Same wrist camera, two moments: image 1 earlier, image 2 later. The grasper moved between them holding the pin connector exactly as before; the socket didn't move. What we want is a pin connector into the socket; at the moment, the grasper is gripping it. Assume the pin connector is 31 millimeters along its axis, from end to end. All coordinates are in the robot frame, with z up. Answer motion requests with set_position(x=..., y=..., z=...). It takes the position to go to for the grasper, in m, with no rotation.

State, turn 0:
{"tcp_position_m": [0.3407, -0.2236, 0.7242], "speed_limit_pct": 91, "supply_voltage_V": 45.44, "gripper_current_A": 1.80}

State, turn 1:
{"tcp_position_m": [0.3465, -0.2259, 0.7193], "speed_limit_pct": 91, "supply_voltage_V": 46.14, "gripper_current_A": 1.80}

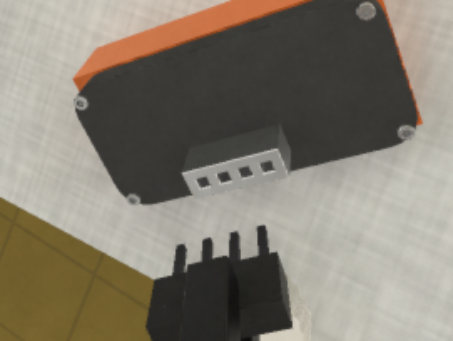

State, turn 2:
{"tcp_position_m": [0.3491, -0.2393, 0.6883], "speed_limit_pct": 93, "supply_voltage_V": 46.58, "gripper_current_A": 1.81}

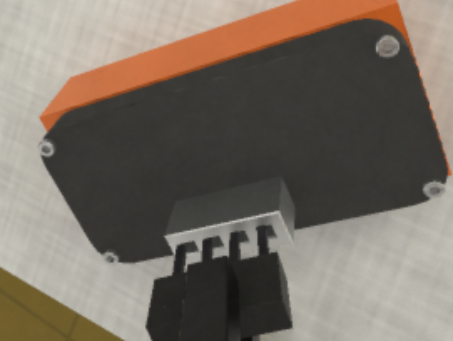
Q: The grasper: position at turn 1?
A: [0.3465, -0.2259, 0.7193]
